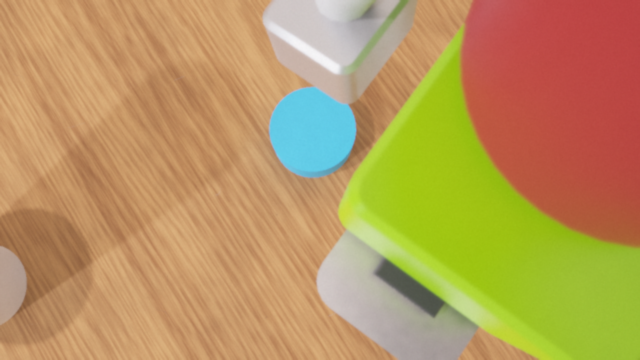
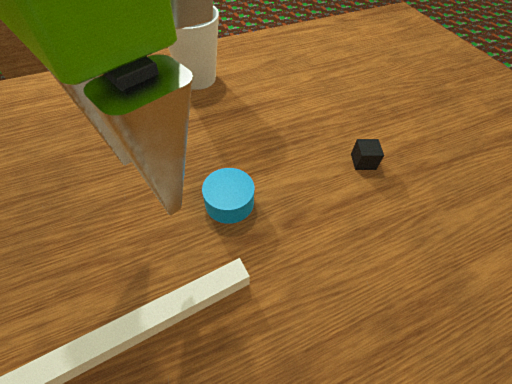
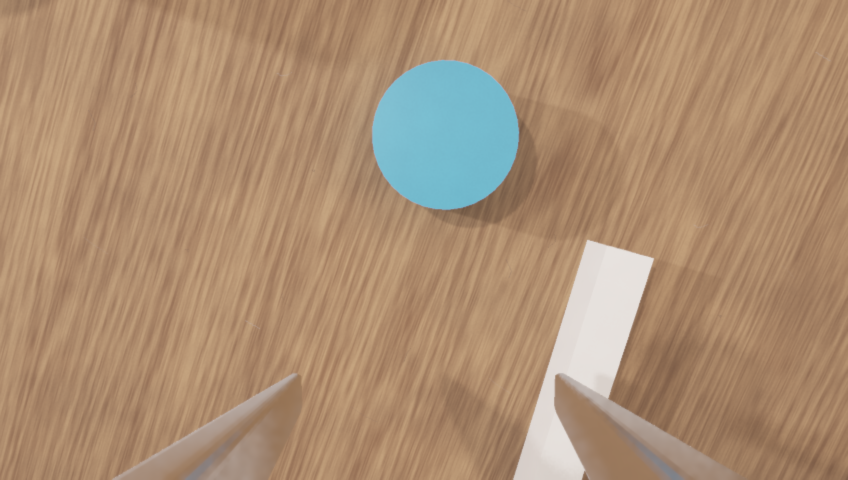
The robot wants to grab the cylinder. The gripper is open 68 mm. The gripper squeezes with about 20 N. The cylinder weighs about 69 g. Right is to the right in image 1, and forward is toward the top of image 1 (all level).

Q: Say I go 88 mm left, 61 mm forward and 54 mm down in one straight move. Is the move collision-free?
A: Yes.
